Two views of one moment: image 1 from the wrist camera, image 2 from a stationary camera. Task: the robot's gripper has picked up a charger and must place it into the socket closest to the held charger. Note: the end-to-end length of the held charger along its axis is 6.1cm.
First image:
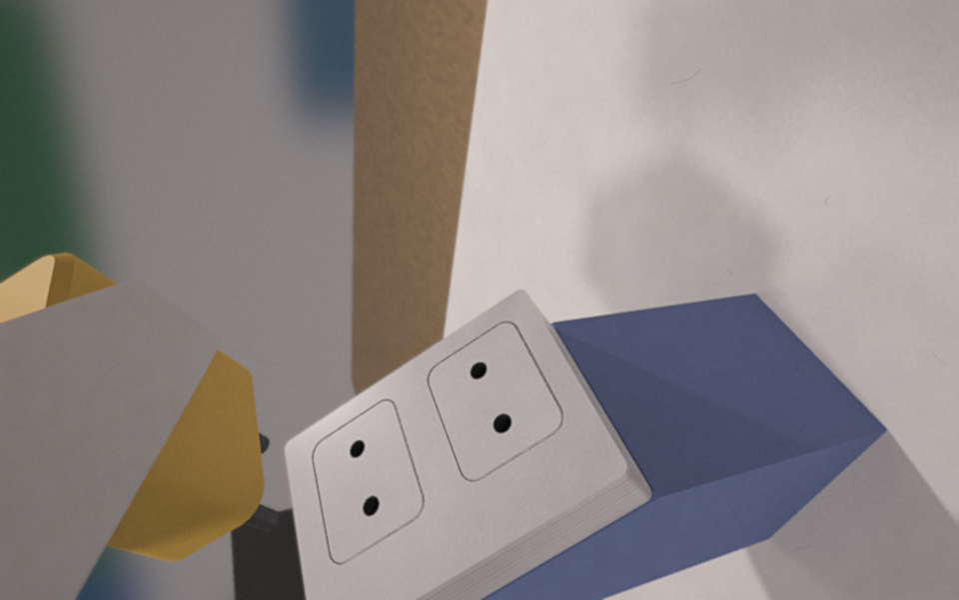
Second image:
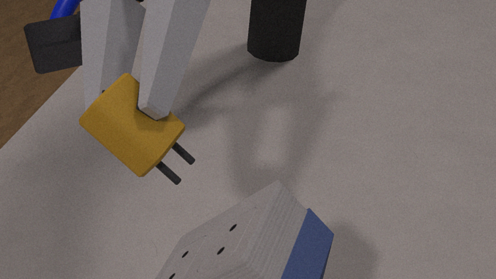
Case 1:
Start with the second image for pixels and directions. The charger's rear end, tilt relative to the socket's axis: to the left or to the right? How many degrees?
3.1° left

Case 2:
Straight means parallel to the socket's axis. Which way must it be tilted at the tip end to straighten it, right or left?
left

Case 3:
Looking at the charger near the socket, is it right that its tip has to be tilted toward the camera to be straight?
No

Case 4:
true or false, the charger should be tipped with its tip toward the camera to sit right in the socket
false

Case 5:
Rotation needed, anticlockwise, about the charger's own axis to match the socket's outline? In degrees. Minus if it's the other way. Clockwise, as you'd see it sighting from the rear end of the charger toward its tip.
-0.2

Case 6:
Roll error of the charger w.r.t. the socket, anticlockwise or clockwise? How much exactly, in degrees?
0.2° anticlockwise

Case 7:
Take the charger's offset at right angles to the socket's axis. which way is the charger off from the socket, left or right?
right

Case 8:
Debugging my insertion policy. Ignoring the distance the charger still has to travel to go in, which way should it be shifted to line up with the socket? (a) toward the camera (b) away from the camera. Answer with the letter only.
a

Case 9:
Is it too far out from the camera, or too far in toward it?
Too far out from the camera, 9.5 mm.
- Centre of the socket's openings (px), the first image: (363, 476)
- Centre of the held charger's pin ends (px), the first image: (267, 481)
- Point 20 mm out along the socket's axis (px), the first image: (318, 456)
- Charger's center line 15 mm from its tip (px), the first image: (219, 459)
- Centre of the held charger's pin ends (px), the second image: (186, 172)
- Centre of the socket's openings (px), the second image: (227, 239)
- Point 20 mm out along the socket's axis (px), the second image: (202, 213)
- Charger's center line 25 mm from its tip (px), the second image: (152, 141)
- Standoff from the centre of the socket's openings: 40.5 mm
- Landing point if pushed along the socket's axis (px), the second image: (235, 222)
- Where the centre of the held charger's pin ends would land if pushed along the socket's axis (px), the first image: (373, 520)
